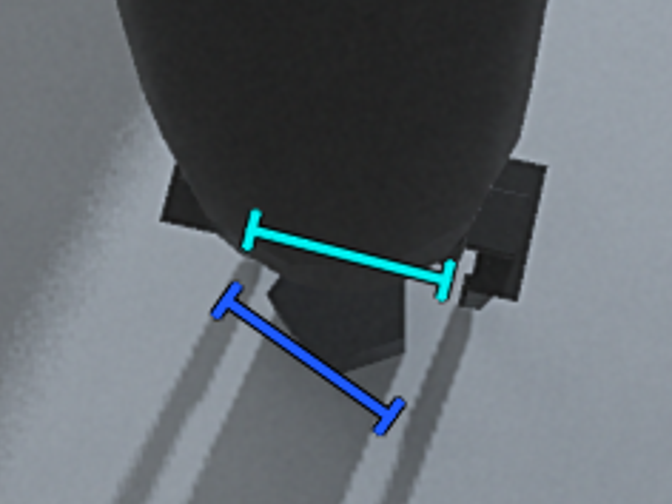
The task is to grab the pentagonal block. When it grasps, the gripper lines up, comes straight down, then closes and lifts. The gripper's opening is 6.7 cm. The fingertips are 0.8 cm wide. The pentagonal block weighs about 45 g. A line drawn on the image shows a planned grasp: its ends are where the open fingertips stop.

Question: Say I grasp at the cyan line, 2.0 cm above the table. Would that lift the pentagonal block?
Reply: Yes.
